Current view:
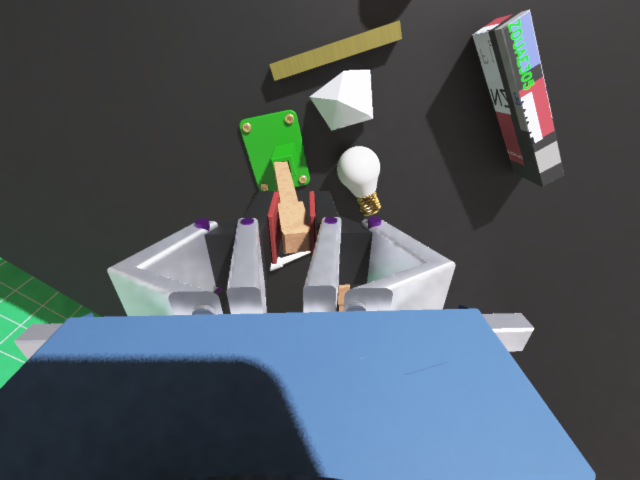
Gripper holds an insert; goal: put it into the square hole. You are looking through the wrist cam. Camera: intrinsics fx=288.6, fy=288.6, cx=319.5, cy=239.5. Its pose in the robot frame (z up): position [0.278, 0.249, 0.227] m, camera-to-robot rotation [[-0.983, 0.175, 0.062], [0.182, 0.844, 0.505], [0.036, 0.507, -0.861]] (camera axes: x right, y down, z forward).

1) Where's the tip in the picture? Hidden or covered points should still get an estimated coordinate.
x=280, y=168
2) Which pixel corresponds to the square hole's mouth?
x=283, y=167
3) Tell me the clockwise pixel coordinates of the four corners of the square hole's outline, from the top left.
x=276, y=162, x=288, y=160, x=291, y=172, x=279, y=174
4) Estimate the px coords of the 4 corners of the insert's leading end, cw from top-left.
x=274, y=162, x=286, y=162, x=287, y=173, x=275, y=174
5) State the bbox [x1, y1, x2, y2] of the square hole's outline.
[276, 160, 291, 174]
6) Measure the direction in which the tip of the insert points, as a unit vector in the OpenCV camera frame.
[-0.19, -0.57, 0.80]
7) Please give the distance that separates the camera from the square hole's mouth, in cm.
19.4 cm
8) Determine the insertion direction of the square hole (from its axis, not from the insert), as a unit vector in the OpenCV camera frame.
[-0.04, -0.51, 0.86]
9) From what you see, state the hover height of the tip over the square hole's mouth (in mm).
12.0 mm
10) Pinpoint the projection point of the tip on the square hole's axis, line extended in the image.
x=282, y=173
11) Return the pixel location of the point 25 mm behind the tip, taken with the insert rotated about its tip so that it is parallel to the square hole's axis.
x=277, y=181
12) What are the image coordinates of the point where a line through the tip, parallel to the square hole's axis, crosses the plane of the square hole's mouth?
x=282, y=162
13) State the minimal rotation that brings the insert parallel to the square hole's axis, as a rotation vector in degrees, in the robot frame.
[7, 8, 0]
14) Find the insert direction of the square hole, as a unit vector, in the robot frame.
[0.00, 0.00, -1.00]
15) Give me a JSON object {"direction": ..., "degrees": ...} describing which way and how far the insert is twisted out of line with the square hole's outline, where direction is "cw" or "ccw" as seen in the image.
{"direction": "cw", "degrees": 11}
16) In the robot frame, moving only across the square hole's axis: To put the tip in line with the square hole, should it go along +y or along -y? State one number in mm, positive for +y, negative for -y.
+3.4
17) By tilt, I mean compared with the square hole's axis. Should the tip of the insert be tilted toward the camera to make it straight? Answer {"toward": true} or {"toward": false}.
{"toward": false}
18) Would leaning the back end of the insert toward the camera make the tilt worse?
No
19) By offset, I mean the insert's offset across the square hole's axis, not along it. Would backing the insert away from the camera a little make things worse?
No
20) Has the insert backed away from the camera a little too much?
No
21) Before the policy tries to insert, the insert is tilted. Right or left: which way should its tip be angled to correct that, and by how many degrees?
Right, 10 degrees
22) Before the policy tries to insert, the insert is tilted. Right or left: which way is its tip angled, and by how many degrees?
Left, 10 degrees
